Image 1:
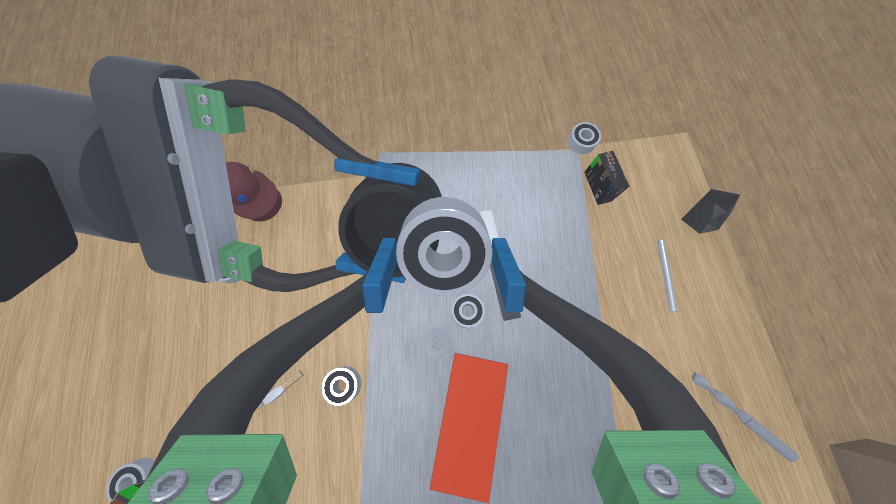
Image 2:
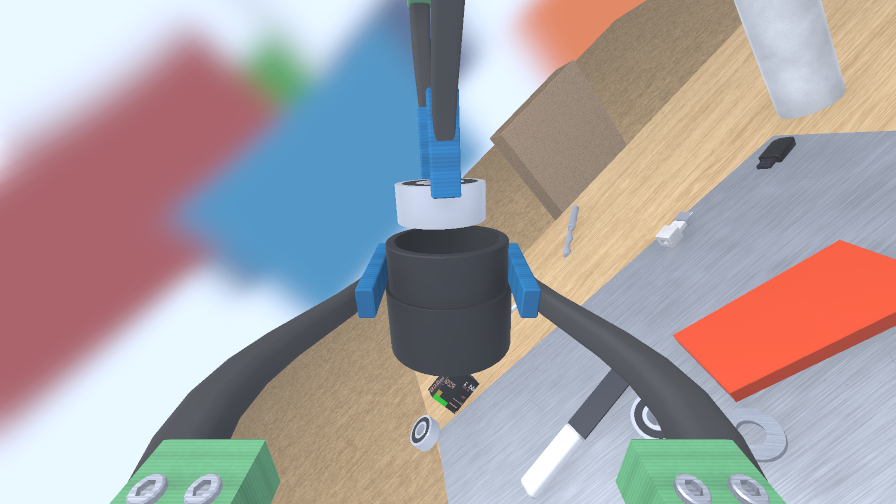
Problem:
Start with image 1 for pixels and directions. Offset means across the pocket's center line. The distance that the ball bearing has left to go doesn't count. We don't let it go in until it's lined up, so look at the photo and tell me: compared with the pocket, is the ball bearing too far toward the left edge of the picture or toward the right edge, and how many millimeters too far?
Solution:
Toward the right edge, 25.0 mm
